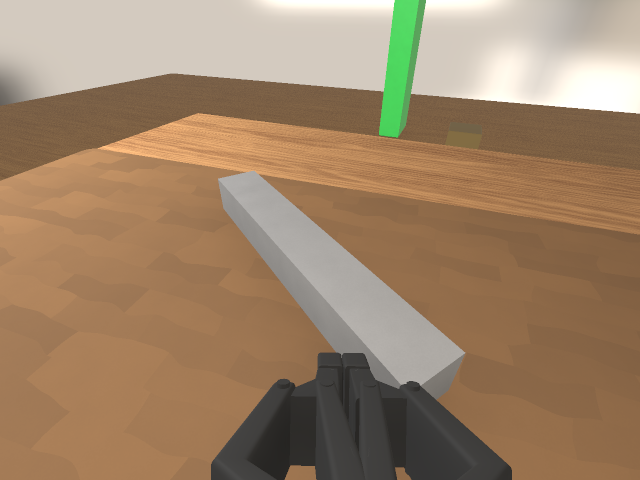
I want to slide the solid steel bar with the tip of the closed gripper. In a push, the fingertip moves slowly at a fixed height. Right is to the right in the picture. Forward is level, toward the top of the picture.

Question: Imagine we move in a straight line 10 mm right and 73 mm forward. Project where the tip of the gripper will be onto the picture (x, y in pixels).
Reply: (351, 274)

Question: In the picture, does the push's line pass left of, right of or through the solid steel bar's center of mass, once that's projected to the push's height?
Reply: Right of it

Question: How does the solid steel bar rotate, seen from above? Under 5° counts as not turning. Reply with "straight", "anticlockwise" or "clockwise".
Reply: anticlockwise

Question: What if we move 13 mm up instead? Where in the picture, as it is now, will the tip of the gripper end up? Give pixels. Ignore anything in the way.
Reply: (342, 364)

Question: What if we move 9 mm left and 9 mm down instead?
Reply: (320, 391)

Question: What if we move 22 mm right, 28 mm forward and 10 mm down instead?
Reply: (377, 343)

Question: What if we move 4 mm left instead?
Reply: (332, 381)
